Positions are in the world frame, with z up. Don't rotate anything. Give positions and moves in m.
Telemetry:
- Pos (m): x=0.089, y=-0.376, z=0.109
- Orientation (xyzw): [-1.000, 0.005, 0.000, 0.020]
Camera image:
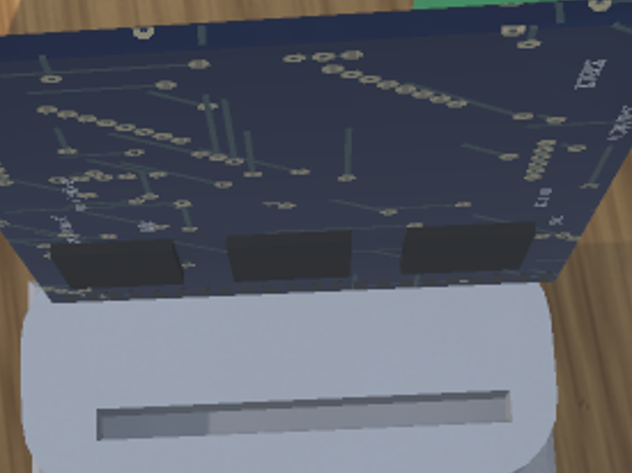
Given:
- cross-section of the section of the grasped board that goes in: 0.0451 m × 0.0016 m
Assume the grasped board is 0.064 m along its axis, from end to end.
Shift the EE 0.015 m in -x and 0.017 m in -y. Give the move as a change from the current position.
x=-0.015, y=-0.017, z=0.000
